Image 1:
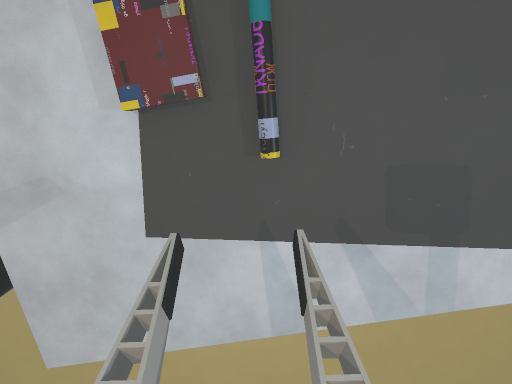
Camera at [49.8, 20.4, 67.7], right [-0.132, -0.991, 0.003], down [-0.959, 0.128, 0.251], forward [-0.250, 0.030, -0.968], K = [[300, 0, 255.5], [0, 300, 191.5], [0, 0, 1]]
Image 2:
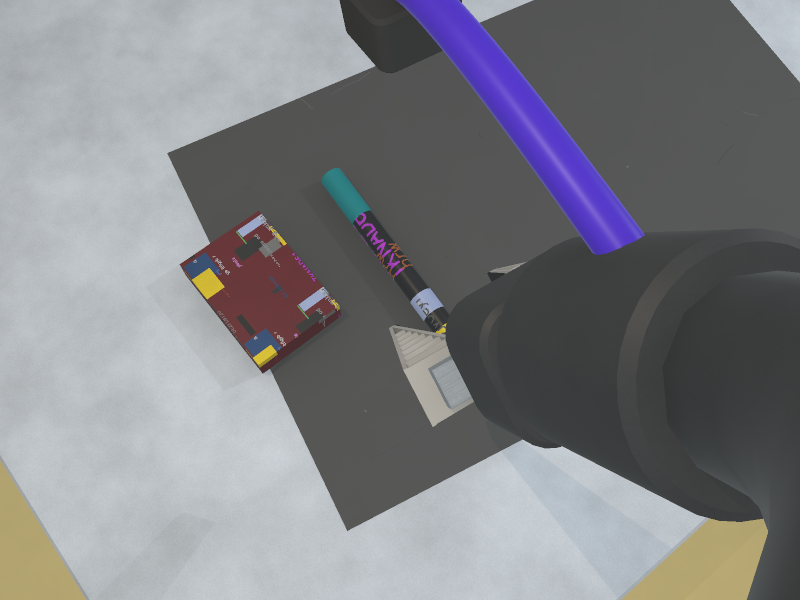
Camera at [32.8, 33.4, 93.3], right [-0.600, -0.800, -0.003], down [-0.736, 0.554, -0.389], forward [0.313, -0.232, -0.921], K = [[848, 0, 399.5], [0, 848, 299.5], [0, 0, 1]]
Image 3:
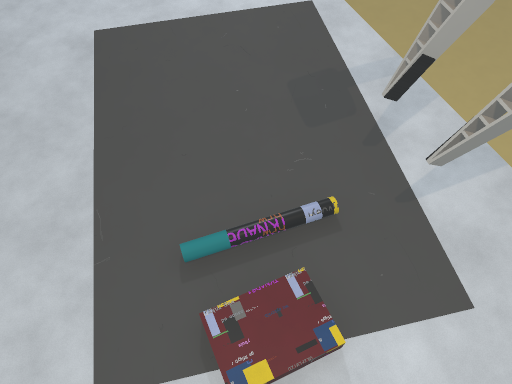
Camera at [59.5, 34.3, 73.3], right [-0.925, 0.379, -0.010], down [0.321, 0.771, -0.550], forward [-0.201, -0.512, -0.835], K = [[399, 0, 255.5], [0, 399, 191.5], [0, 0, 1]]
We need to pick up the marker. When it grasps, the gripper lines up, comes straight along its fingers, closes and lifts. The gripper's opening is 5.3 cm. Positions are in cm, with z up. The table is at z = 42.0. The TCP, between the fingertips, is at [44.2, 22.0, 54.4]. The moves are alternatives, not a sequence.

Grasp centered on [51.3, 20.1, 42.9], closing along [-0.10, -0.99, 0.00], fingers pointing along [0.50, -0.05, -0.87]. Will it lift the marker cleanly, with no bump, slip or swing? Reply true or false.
true

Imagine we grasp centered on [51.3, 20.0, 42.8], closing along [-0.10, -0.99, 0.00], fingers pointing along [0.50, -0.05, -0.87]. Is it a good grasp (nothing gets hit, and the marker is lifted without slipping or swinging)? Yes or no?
Yes

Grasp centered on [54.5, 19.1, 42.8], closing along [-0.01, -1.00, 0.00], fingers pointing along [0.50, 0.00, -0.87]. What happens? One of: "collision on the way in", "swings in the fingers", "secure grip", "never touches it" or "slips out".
secure grip

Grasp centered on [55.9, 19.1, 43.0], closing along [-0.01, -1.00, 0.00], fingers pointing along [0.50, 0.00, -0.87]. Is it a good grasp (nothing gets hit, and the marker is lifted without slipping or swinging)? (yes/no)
yes

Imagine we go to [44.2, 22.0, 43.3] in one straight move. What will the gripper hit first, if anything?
Nothing

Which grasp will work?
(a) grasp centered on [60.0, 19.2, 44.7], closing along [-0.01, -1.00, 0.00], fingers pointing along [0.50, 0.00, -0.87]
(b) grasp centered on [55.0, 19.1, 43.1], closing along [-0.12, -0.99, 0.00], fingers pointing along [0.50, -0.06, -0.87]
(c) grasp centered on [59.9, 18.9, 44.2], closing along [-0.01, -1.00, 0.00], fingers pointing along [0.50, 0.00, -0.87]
(b)

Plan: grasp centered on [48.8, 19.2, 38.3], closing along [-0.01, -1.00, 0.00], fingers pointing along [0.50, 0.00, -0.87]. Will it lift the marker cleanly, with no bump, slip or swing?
No.

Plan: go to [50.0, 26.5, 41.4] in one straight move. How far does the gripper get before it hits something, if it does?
About 13.9 cm
